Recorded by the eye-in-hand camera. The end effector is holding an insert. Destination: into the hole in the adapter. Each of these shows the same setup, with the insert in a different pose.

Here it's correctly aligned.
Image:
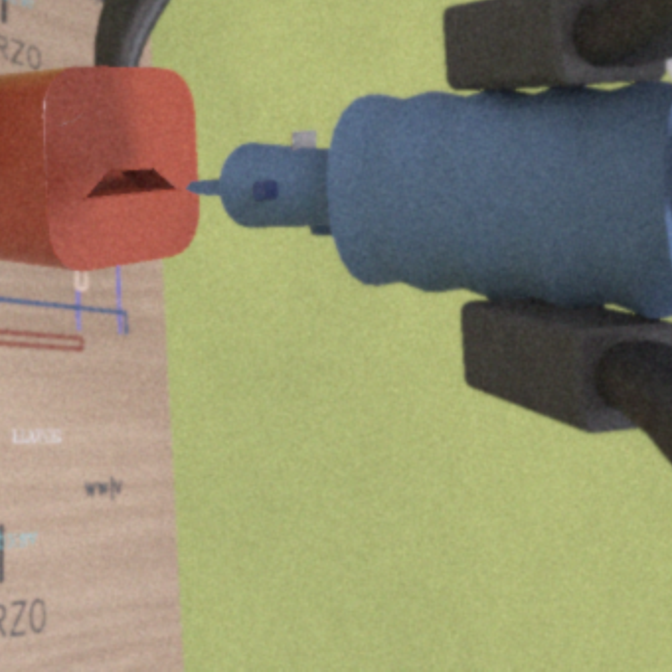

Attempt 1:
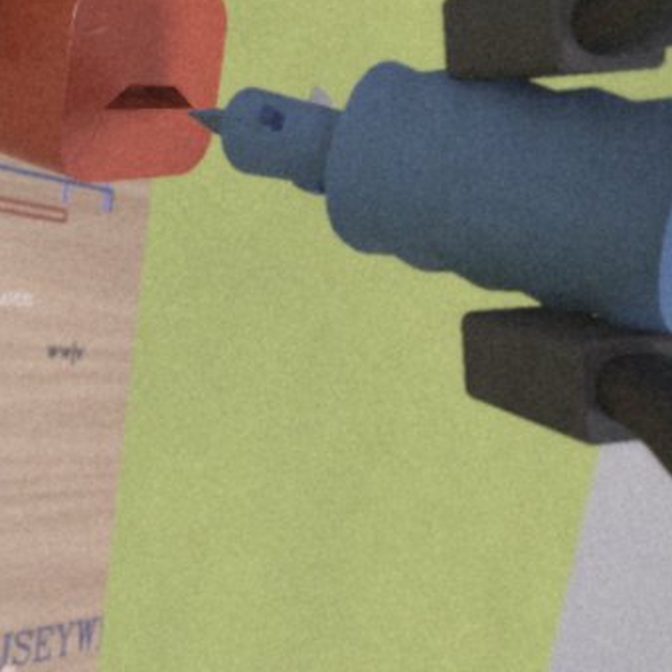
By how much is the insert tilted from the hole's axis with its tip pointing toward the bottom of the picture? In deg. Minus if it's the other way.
1

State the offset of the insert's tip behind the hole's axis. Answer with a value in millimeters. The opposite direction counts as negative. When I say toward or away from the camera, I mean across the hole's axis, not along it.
1.1
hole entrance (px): (153, 97)

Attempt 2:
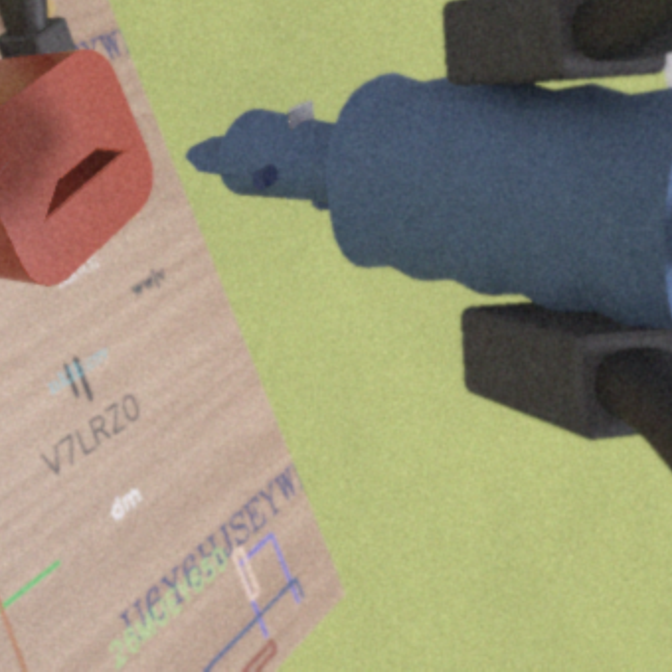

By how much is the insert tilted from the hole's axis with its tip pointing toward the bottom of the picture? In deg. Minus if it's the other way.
-7

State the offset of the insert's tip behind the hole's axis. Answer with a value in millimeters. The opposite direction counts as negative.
1.0
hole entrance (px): (82, 174)

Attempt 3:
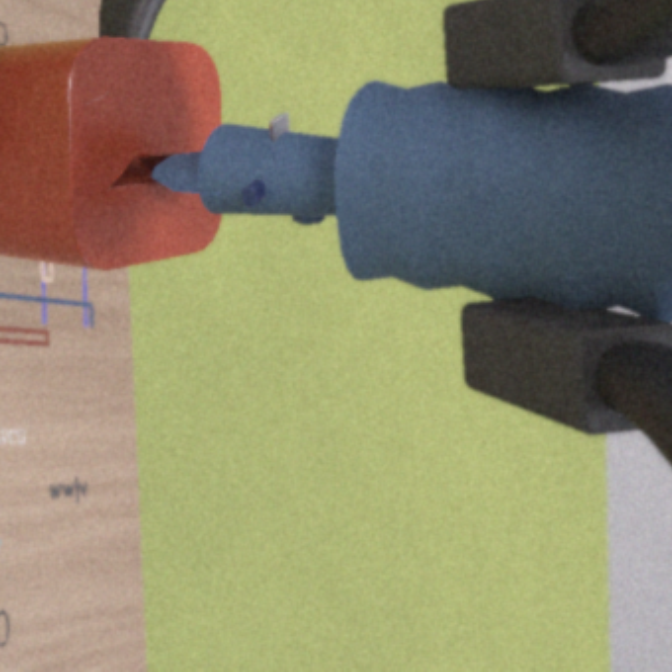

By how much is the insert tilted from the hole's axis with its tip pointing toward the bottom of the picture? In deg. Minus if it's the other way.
-2

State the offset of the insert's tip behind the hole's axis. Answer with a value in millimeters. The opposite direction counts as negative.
0.1
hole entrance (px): (160, 168)
